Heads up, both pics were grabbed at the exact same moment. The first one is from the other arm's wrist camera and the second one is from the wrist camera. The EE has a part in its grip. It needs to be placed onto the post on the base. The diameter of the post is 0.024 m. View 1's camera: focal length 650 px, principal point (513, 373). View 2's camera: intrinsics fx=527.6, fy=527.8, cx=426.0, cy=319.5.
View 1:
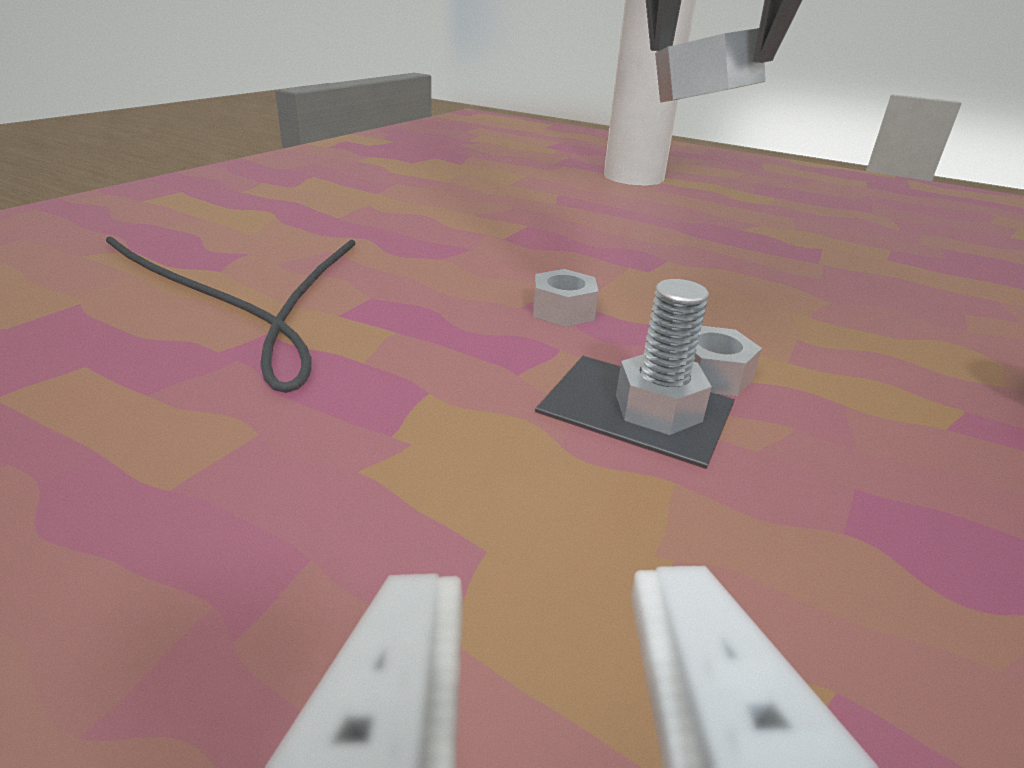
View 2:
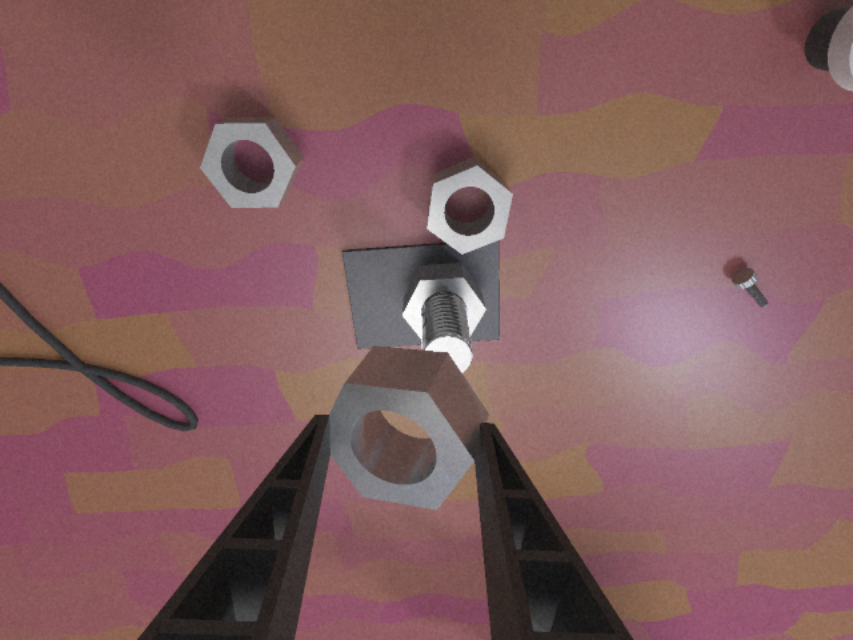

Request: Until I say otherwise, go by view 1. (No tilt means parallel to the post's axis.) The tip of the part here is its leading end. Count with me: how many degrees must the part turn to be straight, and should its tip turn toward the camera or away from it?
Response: 6 degrees, away from the camera.
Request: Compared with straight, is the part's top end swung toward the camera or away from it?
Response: The top end is swung away from the camera.
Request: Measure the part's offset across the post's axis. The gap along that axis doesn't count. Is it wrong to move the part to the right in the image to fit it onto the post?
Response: No
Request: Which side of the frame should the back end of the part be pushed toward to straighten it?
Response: Right
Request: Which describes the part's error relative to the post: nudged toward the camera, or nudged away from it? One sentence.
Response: It's nudged away from the camera.
